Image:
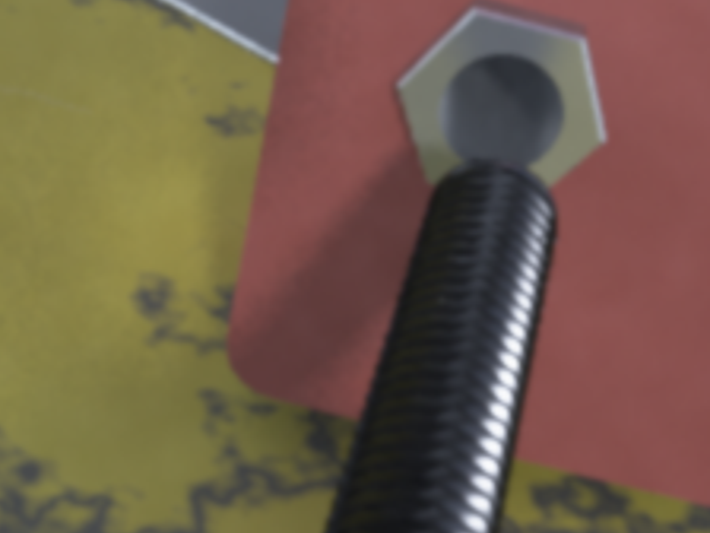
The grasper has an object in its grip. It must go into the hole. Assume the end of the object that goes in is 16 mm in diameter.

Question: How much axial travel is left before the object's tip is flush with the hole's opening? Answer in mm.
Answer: 26.6 mm
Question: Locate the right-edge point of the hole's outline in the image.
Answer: x=563, y=118
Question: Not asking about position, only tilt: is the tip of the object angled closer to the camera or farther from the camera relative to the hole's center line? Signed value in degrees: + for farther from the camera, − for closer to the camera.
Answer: -4
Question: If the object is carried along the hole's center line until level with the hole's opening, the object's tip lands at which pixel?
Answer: x=501, y=114
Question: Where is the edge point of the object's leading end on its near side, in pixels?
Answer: x=497, y=159
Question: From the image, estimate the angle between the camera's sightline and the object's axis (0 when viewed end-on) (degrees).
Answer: 33
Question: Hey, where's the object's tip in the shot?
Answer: x=493, y=215
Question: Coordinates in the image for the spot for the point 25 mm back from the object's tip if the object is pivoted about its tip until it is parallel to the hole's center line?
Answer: x=483, y=334
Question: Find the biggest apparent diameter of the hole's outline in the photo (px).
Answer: 125
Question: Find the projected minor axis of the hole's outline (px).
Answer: 118
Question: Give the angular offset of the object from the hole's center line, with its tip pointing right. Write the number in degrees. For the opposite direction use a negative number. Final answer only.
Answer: 5
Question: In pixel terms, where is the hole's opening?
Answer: x=501, y=115
